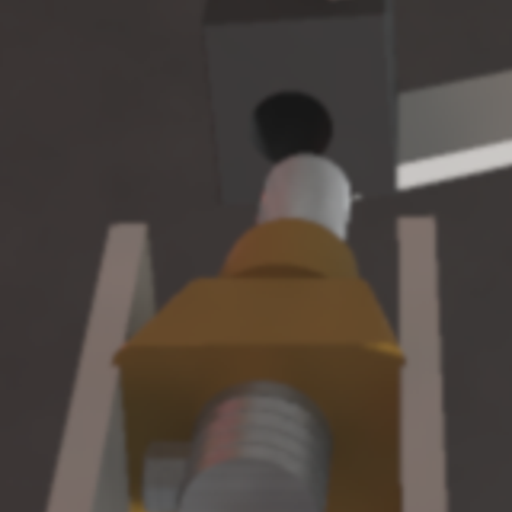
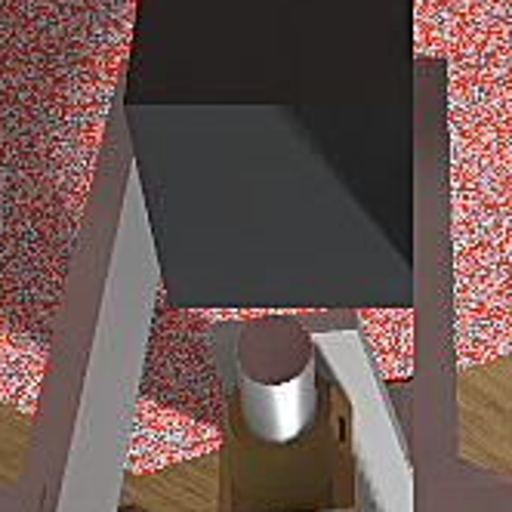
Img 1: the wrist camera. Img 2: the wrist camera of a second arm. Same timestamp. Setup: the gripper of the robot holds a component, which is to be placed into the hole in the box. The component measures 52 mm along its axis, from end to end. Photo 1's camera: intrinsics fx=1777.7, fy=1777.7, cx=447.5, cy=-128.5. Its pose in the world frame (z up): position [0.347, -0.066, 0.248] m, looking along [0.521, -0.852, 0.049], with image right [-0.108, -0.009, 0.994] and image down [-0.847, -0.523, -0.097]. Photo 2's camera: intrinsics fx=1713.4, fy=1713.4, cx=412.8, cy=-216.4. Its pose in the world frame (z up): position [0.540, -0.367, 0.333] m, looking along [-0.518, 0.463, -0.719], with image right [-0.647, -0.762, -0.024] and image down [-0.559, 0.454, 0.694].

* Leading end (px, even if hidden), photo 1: [307, 192]
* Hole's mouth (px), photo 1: [290, 129]
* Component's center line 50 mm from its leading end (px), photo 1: [252, 498]
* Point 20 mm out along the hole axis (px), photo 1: [280, 212]
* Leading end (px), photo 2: [274, 349]
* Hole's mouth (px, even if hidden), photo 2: [318, 197]
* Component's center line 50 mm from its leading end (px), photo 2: [288, 504]
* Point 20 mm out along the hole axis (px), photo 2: [325, 290]
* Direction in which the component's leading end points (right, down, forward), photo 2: [0.02, -0.66, -0.75]
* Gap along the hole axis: 27 mm
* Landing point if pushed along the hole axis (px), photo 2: [258, 229]
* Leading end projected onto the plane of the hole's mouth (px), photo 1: [317, 81]
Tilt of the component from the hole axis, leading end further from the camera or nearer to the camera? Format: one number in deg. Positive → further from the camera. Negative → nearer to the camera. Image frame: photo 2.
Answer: -2
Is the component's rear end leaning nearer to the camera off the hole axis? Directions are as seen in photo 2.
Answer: No
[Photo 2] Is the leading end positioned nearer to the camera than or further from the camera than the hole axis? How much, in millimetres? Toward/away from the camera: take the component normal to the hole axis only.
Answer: Nearer, 3 mm
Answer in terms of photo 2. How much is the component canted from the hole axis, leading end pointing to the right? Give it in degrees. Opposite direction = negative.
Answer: 1
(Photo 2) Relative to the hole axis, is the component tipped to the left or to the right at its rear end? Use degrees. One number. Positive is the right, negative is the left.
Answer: -1
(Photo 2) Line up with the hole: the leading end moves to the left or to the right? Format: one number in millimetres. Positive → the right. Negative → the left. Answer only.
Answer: 6
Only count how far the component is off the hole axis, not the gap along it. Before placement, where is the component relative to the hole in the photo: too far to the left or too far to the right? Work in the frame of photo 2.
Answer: It's too far to the left.
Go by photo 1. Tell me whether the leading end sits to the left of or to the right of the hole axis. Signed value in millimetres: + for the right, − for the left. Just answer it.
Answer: 3
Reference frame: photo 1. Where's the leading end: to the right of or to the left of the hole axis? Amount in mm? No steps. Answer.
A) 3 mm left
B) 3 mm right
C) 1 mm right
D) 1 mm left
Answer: B
